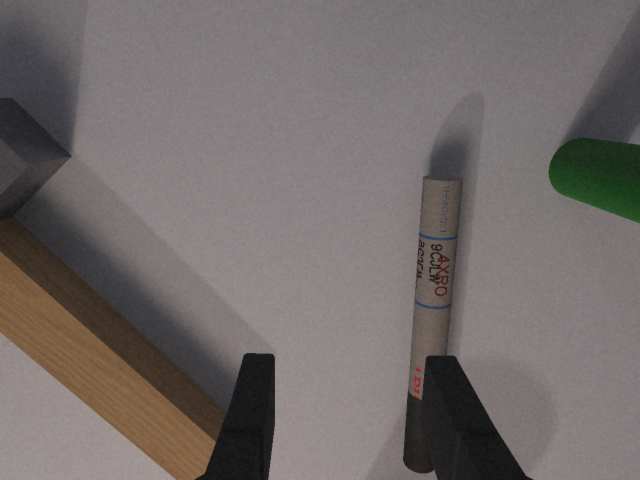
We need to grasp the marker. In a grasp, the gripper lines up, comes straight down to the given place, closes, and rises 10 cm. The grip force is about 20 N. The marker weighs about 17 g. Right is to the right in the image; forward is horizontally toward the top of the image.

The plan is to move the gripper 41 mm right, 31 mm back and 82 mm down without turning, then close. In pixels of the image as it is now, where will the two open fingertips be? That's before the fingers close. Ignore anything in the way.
[386, 340] and [470, 341]

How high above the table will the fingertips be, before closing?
14 mm

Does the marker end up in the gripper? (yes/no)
no

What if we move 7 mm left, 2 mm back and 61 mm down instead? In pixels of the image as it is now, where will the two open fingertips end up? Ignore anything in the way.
[270, 300] and [368, 301]

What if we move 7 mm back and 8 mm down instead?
[278, 395] and [414, 396]

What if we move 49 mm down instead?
[286, 308] and [391, 309]

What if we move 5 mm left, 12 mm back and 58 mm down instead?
[275, 327] and [373, 328]
